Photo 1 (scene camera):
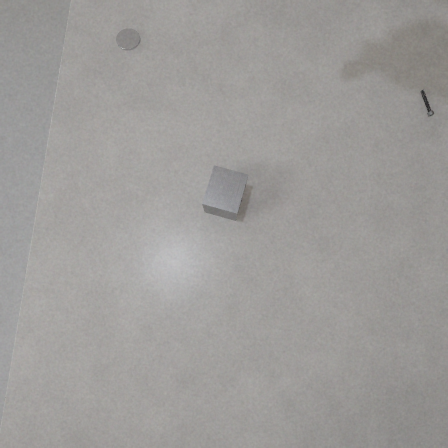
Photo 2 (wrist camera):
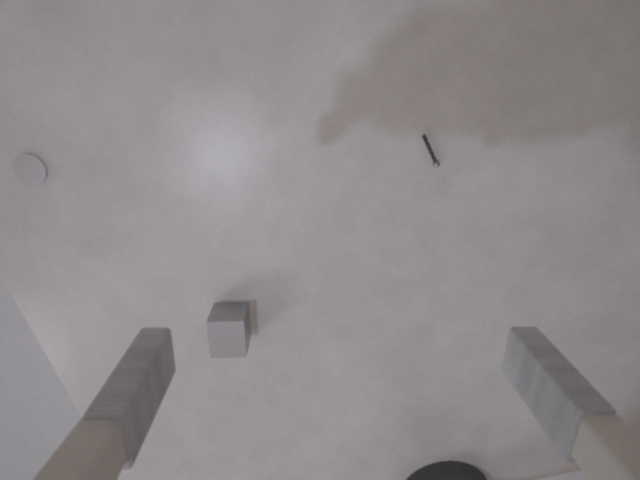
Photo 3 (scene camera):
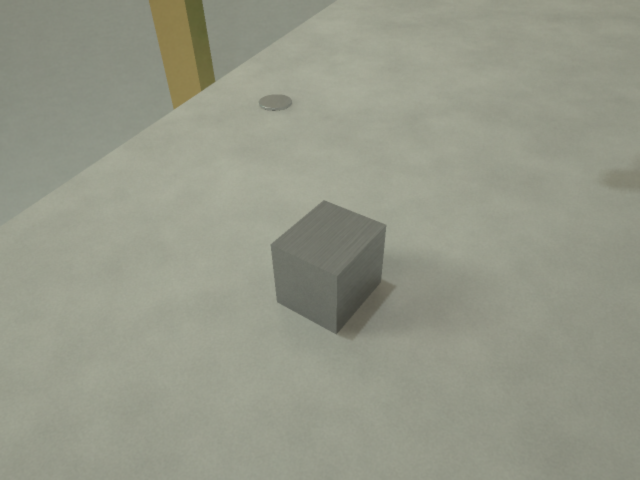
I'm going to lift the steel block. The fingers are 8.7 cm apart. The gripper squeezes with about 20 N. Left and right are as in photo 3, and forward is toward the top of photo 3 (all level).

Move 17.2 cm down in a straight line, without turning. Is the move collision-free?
Yes.
